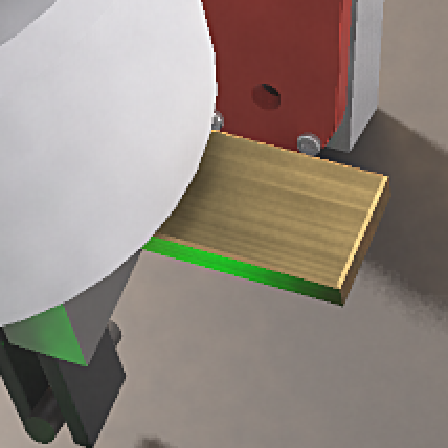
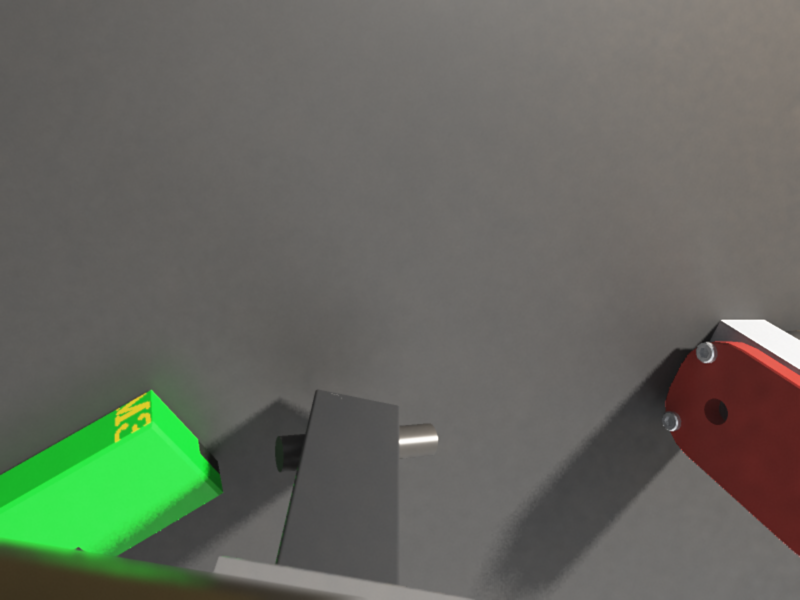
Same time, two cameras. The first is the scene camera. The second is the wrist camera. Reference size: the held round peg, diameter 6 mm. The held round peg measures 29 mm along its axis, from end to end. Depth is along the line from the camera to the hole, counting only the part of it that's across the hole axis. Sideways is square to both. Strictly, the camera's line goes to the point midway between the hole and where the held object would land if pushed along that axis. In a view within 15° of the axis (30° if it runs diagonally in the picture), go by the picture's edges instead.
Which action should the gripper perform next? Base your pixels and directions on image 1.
It's lined up and straight, so guide it straight in.
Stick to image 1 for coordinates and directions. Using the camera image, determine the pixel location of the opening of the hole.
[266, 97]
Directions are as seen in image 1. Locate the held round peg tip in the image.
[107, 331]
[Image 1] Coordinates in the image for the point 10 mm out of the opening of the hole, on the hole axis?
[248, 123]
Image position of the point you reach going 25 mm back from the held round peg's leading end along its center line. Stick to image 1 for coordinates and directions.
[48, 416]
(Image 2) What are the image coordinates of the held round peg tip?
[430, 439]
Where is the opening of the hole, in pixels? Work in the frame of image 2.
[715, 411]
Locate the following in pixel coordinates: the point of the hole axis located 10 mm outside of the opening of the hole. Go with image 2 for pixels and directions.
[687, 414]
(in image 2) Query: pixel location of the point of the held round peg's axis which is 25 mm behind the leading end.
[301, 451]
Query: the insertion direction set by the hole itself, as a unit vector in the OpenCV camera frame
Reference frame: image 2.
[0.91, 0.01, 0.42]
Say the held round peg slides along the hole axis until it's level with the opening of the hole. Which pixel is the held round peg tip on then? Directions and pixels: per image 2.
[715, 411]
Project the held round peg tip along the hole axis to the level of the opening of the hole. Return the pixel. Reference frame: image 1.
[266, 97]
